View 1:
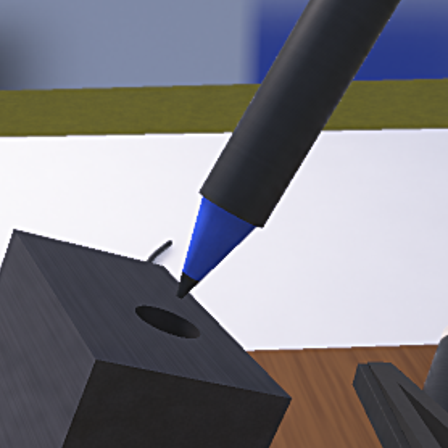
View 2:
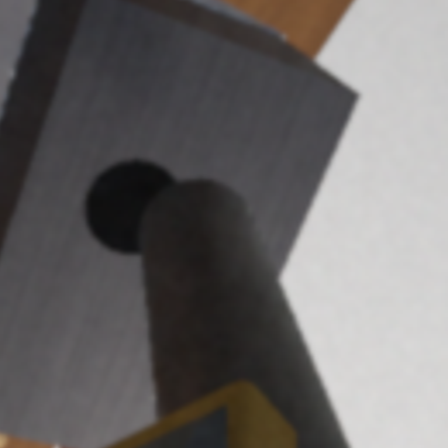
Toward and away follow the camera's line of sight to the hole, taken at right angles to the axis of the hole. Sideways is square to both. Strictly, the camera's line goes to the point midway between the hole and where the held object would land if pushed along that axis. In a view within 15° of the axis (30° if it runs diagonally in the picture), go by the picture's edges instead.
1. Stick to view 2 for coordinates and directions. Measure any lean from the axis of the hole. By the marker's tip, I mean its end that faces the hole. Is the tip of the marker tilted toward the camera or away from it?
away
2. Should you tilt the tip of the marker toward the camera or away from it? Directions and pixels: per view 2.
toward
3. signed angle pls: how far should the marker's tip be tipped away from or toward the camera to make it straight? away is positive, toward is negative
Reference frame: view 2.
-7.3°
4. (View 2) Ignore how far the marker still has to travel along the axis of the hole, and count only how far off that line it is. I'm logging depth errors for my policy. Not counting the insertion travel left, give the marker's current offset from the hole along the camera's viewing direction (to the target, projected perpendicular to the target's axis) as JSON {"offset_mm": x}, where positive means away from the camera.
{"offset_mm": -1.7}
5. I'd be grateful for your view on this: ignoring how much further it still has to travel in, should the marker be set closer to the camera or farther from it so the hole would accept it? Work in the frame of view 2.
farther
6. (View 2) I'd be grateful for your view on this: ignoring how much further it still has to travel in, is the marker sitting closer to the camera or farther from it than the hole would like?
closer
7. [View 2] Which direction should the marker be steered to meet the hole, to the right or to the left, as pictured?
It should be steered to the left.
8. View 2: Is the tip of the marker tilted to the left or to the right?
The tip is tilted to the right.
